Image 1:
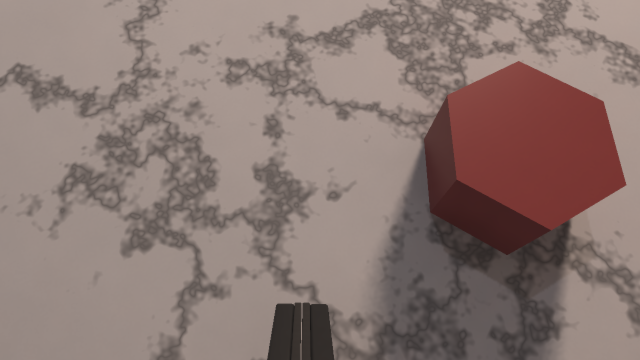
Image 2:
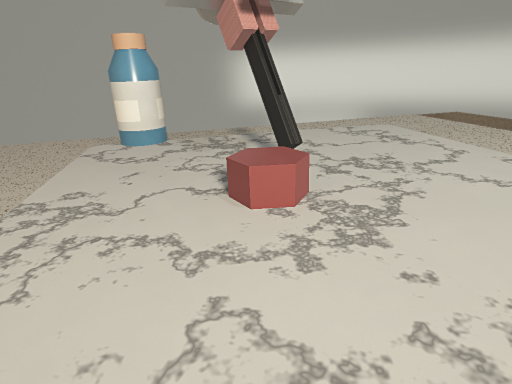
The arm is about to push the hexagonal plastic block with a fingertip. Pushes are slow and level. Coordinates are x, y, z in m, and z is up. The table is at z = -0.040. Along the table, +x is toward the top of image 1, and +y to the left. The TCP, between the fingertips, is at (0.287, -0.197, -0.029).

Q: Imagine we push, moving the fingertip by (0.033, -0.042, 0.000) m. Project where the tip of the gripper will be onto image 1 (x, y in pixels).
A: (469, 196)

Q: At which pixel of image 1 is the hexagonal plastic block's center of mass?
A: (512, 159)

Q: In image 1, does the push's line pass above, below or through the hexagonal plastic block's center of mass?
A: Through it

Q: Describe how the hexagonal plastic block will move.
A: It slides along with almost no turn.

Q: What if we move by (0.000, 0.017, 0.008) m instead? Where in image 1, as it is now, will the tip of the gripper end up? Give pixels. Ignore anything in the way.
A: (217, 332)

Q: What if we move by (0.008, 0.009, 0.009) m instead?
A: (258, 289)
